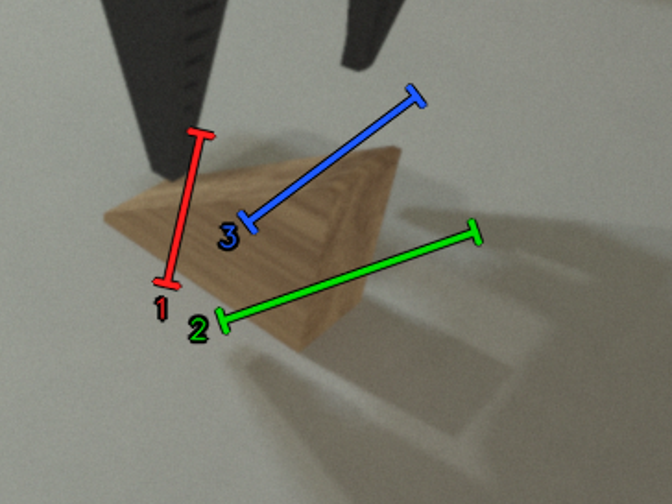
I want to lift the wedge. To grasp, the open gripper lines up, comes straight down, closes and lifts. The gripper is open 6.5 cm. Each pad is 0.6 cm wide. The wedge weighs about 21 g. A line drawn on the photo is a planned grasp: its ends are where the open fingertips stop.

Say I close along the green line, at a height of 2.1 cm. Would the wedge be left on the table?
Yes
